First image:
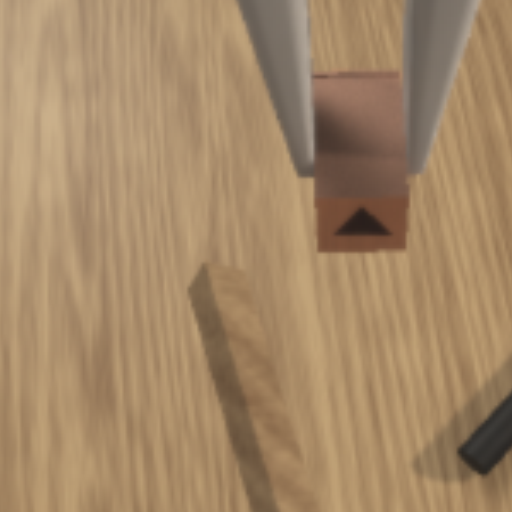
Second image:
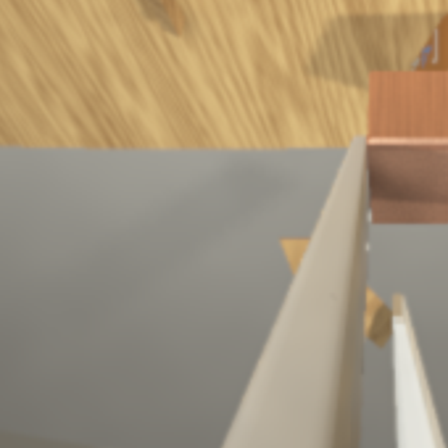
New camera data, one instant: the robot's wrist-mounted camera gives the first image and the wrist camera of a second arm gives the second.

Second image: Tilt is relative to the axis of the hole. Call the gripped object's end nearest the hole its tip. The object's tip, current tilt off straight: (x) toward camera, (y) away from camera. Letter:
x

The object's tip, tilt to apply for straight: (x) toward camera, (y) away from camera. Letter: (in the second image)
y

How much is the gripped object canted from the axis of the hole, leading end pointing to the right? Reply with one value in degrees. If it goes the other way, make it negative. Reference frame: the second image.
-17.0

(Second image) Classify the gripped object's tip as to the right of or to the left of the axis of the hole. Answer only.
Left

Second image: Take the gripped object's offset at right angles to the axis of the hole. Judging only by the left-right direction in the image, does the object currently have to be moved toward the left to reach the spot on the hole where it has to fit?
No

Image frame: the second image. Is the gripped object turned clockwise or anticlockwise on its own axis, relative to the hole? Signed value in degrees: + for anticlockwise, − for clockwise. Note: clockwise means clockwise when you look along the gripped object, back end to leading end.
6.4

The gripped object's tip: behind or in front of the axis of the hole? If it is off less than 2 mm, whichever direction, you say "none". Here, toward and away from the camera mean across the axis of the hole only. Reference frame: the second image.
In front

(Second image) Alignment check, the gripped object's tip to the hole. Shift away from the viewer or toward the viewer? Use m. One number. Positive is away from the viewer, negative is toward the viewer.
0.0049

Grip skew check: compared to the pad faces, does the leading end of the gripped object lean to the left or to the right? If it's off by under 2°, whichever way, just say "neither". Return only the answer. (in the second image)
Left

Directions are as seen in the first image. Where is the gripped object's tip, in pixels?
[211, 271]

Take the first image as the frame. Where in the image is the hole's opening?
[361, 225]

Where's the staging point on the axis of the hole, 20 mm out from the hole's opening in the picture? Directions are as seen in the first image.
[365, 327]

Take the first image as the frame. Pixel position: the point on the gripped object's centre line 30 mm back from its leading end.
[261, 441]

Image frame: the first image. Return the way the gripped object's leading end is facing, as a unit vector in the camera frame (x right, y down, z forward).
[-0.30, -0.89, 0.34]

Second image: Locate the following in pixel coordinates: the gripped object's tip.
[296, 250]

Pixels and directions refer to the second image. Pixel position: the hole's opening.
[410, 188]

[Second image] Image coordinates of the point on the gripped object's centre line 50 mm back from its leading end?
[368, 316]

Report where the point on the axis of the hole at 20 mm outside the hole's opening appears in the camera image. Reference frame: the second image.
[410, 236]

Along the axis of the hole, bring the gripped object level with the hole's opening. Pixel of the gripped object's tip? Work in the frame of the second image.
[290, 219]

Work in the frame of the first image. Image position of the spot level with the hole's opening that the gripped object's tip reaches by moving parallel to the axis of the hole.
[214, 204]
